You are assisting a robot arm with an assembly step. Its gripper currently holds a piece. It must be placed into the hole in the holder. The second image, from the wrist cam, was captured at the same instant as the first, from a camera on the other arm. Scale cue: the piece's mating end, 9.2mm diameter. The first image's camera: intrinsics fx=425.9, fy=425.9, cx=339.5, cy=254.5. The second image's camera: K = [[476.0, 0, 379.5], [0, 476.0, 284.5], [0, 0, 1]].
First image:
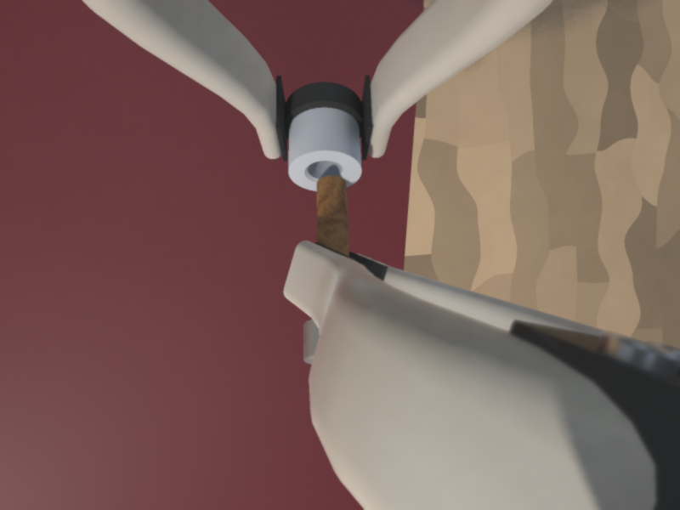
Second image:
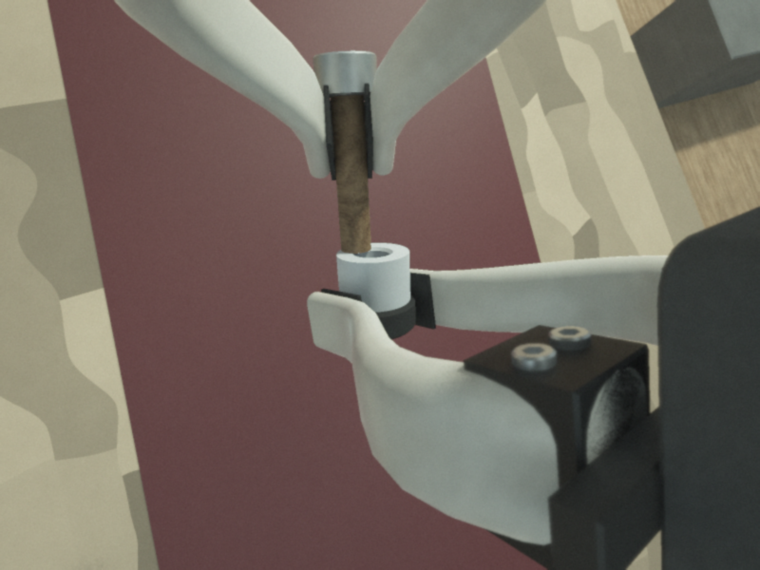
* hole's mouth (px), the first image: (325, 172)
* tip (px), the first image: (331, 183)
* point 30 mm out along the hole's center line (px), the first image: (326, 267)
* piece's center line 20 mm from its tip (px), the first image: (333, 242)
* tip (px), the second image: (356, 249)
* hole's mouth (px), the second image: (372, 252)
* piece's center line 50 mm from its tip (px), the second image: (345, 70)
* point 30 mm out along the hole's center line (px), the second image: (367, 147)
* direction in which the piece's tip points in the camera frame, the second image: [0.04, 0.94, 0.33]
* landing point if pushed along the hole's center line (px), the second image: (356, 249)
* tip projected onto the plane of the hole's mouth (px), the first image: (331, 183)

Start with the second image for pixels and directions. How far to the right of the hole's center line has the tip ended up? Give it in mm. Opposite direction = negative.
-4.9

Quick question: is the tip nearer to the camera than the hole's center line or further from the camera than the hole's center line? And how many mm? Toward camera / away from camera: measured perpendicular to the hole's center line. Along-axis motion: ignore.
further, 3.7 mm

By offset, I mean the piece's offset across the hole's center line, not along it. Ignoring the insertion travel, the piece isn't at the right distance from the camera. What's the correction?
Bring it closer to the camera.
